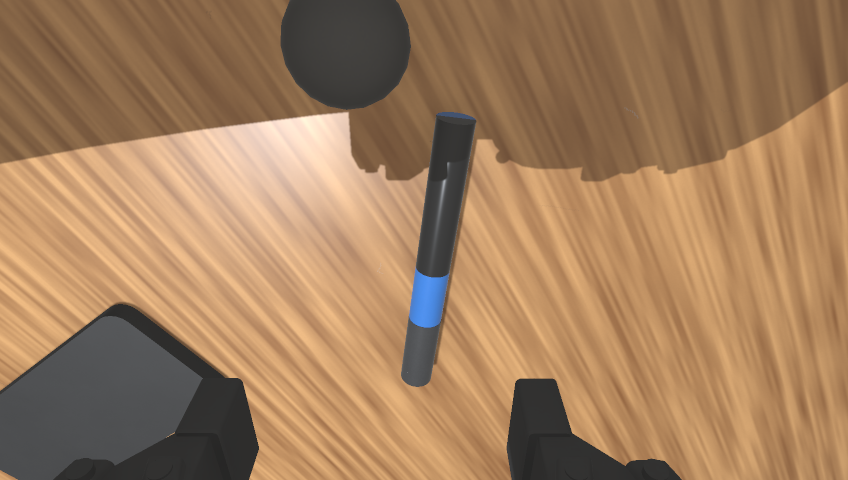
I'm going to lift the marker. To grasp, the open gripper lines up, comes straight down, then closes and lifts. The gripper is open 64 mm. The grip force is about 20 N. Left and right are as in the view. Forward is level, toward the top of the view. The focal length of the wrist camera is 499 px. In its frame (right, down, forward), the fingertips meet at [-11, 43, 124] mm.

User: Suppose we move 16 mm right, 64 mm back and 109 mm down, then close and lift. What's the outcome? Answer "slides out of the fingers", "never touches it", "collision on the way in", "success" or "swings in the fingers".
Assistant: success

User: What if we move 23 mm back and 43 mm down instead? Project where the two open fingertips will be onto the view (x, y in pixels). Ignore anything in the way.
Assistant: [300, 358] and [485, 359]

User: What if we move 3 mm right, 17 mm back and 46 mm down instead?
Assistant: [309, 341] and [494, 341]
